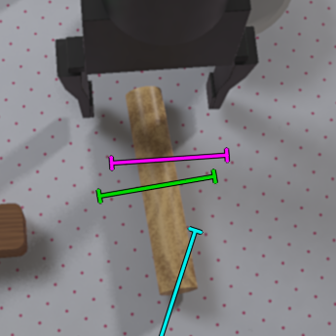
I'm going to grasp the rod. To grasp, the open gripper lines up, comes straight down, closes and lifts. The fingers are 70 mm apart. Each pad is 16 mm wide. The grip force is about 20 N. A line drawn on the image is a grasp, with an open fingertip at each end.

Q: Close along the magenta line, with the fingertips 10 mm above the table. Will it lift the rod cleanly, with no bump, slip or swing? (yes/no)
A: yes
